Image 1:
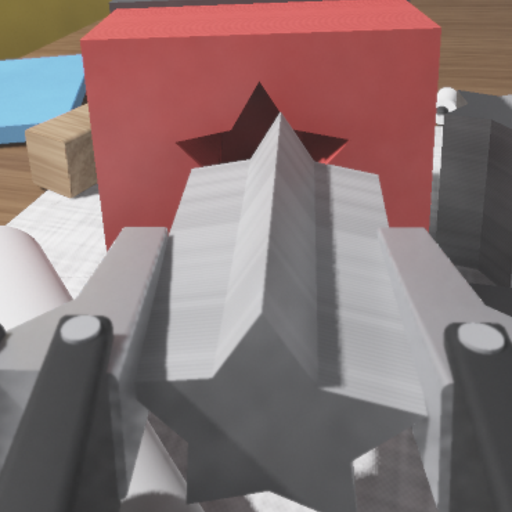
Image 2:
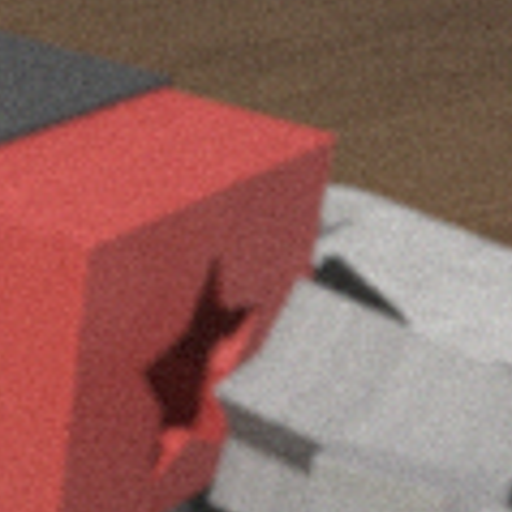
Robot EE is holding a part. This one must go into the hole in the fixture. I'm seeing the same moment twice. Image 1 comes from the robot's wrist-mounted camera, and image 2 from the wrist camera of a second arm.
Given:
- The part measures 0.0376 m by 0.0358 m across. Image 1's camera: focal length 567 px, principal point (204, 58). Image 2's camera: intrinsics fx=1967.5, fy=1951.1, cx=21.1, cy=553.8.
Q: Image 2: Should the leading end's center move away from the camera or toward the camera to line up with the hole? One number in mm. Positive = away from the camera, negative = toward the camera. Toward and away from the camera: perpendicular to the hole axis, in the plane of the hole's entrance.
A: -4.3
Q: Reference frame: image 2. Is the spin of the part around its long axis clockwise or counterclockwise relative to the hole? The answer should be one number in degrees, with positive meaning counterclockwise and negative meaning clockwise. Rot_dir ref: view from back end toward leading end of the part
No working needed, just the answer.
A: 0
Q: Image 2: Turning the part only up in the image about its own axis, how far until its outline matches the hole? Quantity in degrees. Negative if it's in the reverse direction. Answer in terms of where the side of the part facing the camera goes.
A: 0
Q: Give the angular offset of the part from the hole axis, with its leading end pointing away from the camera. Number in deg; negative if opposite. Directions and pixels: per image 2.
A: 2
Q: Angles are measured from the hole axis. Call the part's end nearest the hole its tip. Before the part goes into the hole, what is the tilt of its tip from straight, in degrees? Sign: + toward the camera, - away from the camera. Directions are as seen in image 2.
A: -2°
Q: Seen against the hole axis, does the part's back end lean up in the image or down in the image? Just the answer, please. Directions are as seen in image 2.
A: Down
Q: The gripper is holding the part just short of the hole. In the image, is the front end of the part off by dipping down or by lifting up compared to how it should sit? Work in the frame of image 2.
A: up
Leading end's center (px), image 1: (282, 197)
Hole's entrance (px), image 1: (262, 166)
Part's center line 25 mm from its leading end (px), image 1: (276, 284)
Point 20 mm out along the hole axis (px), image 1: (262, 215)
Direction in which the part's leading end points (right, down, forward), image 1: [0.17, -0.36, 0.92]
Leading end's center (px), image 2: (271, 392)
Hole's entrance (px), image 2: (198, 372)
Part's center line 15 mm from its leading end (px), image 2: (352, 430)
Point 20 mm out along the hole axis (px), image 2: (310, 411)
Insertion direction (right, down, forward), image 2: [-0.82, -0.34, 0.46]
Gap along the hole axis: 11.2 mm
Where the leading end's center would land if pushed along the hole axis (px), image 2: (210, 371)
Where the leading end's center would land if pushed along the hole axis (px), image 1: (280, 171)
